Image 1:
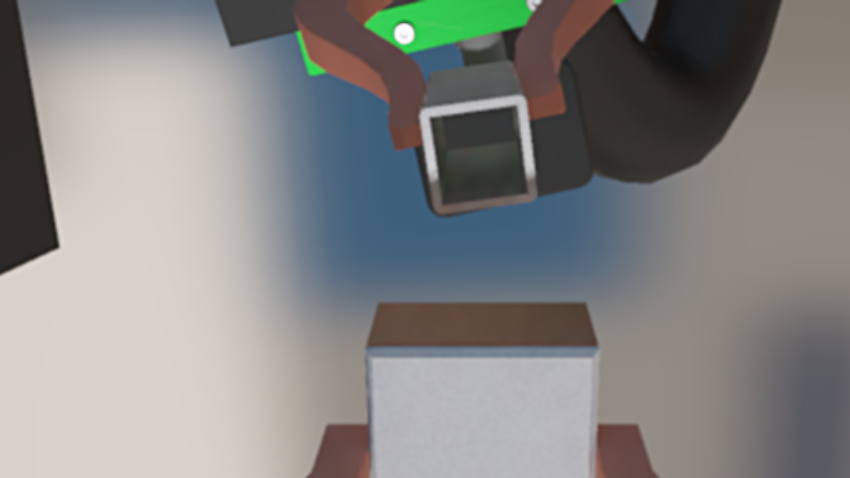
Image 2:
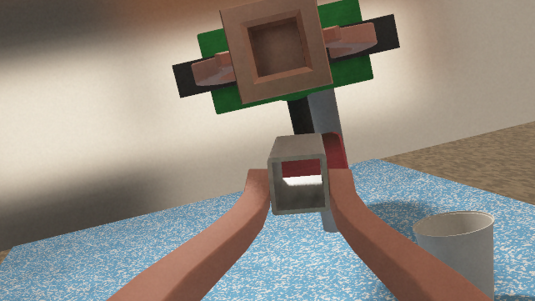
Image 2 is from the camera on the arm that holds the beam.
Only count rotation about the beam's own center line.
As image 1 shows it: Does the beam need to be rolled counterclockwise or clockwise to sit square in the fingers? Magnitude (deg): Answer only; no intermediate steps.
Counterclockwise, 5 deg
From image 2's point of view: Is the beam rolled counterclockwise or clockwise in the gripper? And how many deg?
Counterclockwise, 5 deg
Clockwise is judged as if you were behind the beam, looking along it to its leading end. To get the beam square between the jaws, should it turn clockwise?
Yes
